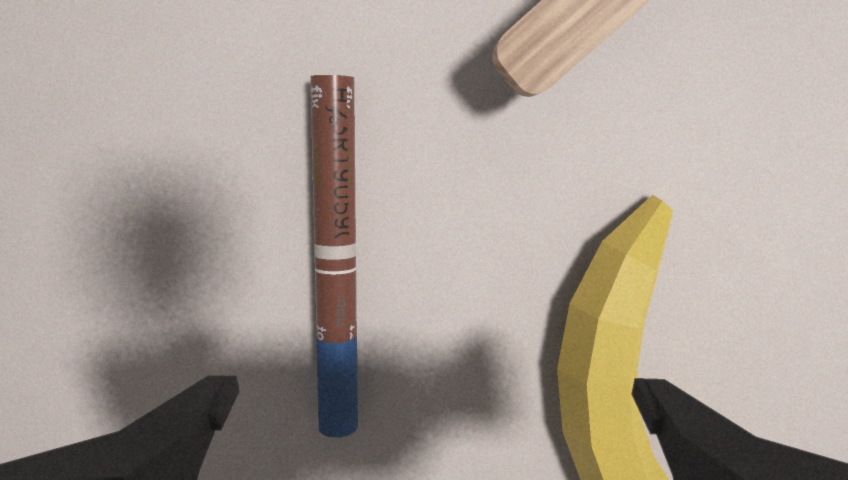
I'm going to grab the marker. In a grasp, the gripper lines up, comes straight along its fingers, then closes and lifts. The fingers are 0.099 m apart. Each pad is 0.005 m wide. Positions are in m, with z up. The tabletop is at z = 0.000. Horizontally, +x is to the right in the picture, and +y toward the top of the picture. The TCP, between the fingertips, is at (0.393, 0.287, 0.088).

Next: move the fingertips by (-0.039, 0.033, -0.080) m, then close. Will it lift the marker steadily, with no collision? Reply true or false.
true

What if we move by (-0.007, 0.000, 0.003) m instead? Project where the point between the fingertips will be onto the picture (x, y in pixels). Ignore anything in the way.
(404, 388)

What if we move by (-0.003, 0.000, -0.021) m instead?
(425, 351)

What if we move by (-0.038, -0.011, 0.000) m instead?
(284, 423)
